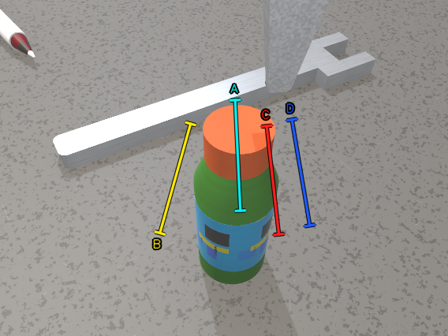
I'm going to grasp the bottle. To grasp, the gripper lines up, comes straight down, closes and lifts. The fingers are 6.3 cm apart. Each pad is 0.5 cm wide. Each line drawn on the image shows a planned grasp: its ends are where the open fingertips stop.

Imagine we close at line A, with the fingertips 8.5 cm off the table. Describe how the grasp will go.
It's held firmly, and lifts cleanly.
